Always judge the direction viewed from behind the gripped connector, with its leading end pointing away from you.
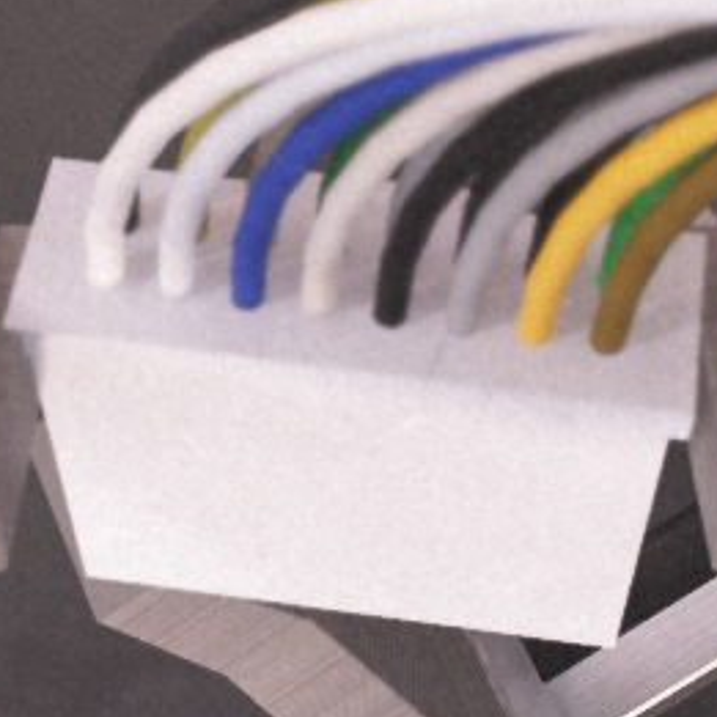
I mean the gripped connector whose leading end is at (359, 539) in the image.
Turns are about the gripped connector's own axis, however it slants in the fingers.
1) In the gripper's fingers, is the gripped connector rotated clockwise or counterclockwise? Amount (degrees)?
clockwise, 9°
